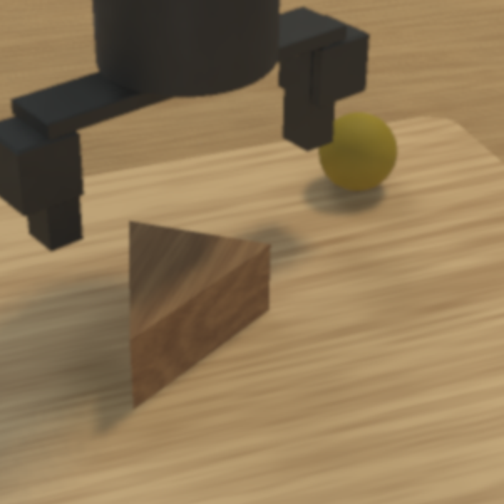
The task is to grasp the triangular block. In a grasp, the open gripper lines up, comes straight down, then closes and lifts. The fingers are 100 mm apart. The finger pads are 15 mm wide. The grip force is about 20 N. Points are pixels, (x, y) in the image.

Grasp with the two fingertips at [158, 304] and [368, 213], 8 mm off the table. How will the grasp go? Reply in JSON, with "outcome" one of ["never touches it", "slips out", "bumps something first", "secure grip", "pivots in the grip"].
{"outcome": "bumps something first"}
